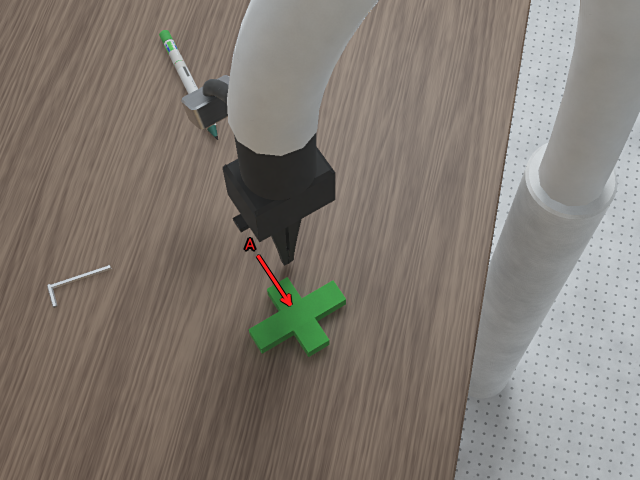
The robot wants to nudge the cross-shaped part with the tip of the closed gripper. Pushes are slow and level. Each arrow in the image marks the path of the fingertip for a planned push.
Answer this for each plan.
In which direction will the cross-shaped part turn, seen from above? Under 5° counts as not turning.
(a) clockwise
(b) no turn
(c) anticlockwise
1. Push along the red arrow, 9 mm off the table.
b
